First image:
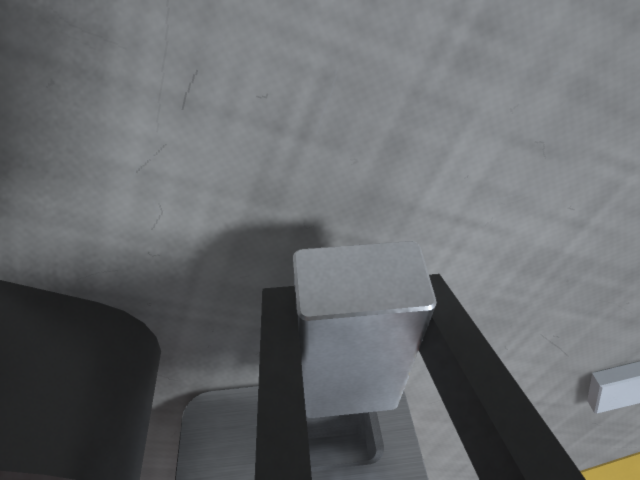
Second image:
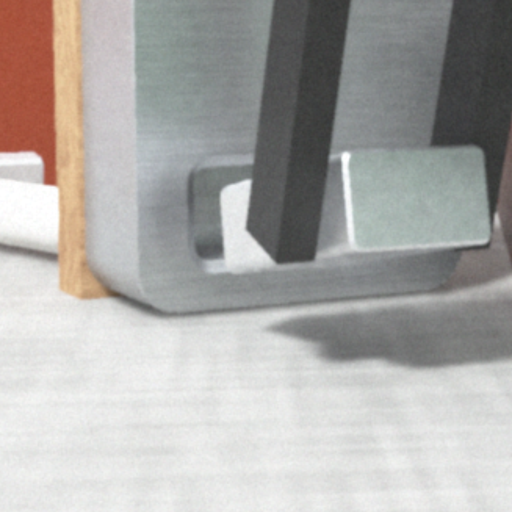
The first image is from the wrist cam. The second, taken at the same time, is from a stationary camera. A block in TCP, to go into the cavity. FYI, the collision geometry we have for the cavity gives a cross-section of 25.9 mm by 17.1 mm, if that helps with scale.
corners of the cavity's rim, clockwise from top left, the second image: [197, 168], [327, 161], [328, 252], [198, 263]

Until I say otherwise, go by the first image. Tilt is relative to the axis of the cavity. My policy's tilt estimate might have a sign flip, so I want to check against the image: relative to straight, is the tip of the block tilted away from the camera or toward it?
The tip is tilted away from the camera.

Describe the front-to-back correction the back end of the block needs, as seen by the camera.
Leaning away from the camera
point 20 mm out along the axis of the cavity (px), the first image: [327, 392]
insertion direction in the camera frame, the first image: [0.01, 0.76, 0.65]

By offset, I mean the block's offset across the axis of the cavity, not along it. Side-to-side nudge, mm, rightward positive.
-5.3 mm
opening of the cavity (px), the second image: [264, 211]
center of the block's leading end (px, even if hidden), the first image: [348, 385]

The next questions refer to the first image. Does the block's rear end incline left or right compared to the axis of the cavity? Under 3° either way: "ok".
ok

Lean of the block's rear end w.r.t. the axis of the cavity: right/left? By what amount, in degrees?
right, 2°
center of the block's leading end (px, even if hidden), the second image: [286, 226]
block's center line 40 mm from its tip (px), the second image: [390, 203]

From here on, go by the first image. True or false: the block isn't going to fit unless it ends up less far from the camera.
True

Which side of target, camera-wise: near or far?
Far.
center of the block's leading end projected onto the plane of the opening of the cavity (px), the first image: [346, 428]
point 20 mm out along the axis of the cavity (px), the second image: [309, 222]
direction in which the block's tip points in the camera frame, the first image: [-0.01, 0.62, 0.78]
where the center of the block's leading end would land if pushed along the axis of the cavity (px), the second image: [237, 214]
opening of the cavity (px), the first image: [327, 431]
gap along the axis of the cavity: 22.0 mm
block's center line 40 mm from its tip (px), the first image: [358, 304]
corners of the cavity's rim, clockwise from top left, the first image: [280, 408], [367, 399], [378, 455], [283, 467]
